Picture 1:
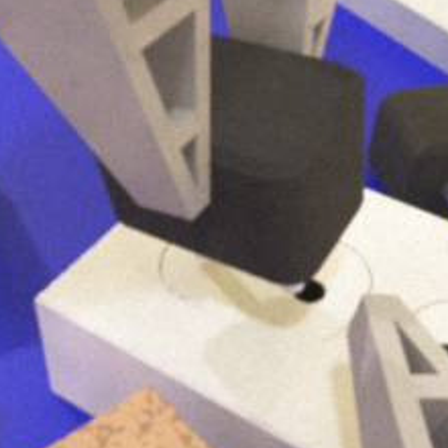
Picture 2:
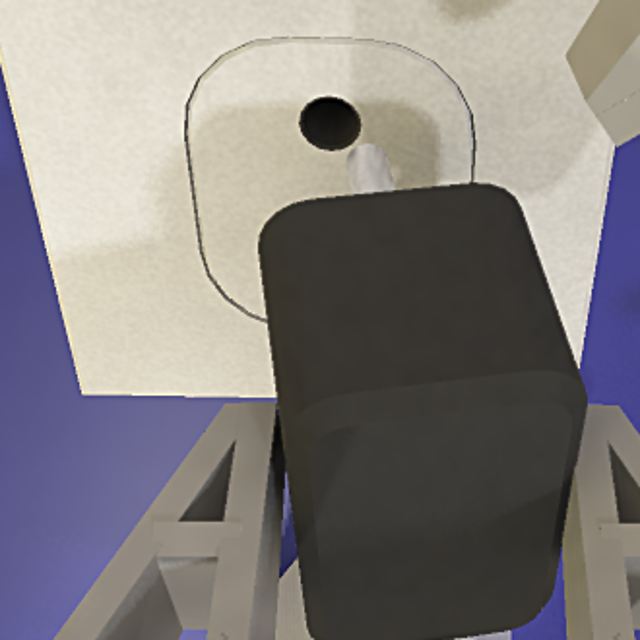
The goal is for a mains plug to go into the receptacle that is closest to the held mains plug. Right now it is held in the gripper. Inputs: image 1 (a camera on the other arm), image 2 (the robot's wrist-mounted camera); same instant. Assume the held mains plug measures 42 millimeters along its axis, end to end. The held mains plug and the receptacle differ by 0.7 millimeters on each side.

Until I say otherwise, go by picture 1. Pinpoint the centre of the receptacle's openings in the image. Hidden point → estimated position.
x=264, y=269

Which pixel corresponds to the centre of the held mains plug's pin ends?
x=246, y=268

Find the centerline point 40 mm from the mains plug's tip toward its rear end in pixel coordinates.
x=216, y=97

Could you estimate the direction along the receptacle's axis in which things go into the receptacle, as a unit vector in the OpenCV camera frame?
[0.03, 0.67, 0.74]

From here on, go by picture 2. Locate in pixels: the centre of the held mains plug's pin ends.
x=368, y=227

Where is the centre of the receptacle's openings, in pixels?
x=332, y=200

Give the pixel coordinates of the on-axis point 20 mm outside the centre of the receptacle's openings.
x=322, y=316

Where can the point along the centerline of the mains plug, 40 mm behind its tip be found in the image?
x=434, y=522

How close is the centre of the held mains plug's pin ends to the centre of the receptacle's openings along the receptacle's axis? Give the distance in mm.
2.7 mm

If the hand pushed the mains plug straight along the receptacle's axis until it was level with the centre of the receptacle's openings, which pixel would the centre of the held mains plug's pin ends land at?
x=369, y=213

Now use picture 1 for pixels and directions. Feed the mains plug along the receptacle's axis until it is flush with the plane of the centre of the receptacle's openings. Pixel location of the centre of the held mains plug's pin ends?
x=245, y=278

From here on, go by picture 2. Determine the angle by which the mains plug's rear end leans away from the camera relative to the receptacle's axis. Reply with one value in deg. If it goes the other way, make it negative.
4

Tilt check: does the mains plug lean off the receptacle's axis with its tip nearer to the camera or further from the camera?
Nearer

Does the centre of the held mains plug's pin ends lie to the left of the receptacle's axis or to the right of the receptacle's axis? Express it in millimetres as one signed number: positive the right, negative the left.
4.1

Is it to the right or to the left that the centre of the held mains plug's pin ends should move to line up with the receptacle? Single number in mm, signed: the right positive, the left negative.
-4.1

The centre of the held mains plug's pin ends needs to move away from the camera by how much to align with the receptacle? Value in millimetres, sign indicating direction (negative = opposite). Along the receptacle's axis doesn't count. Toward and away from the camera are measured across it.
-1.4

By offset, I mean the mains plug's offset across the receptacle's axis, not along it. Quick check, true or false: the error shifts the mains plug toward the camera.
False

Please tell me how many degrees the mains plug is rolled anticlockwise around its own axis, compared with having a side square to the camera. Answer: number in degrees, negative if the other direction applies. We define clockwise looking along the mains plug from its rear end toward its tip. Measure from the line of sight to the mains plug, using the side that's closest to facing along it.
-8

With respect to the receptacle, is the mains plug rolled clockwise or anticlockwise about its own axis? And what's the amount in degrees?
Anticlockwise, 1°

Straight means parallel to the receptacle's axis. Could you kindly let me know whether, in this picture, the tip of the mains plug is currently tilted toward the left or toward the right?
The tip is tilted toward the left.

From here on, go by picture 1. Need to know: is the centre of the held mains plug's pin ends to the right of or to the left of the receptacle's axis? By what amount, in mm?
Left, 3.4 mm

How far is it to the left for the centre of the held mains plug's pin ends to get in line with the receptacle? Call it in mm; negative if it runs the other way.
-3.4
